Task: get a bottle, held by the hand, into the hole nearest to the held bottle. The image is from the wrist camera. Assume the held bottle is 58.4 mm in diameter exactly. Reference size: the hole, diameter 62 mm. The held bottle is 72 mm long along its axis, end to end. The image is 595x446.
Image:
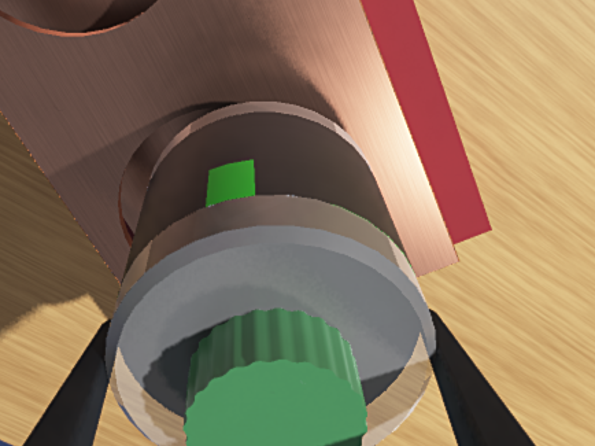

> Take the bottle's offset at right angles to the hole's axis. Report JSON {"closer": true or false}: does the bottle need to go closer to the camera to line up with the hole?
{"closer": false}
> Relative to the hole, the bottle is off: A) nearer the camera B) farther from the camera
A
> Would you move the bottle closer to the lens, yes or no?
No
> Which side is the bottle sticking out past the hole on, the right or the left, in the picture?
right
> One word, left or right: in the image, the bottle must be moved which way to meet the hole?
left
